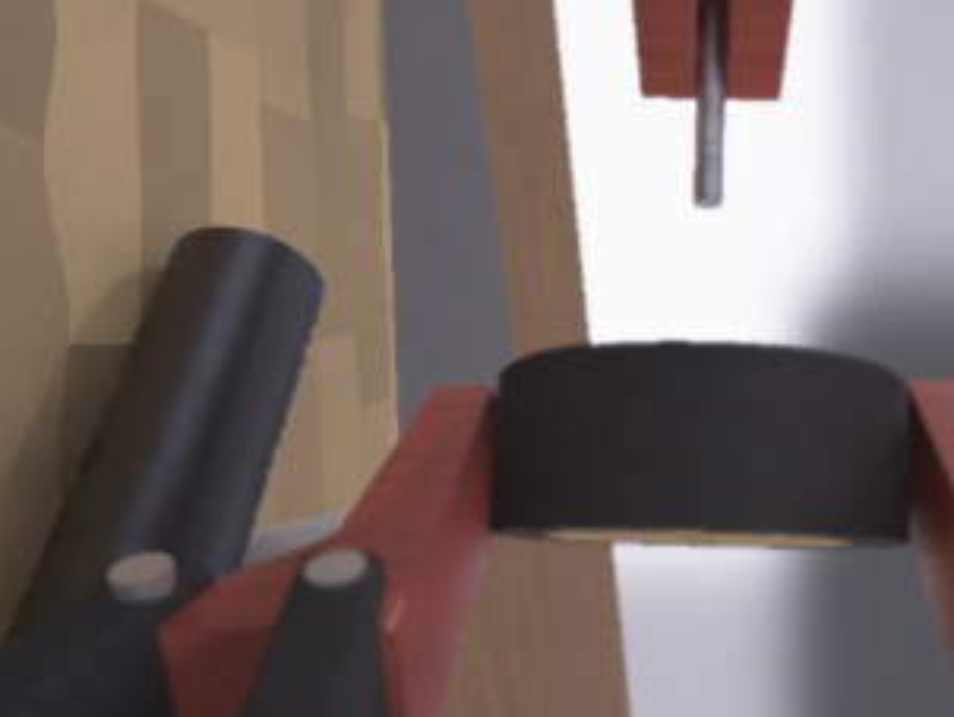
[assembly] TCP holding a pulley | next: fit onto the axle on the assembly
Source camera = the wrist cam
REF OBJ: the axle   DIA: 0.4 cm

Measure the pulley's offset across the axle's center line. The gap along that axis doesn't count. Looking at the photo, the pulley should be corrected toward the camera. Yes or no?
No
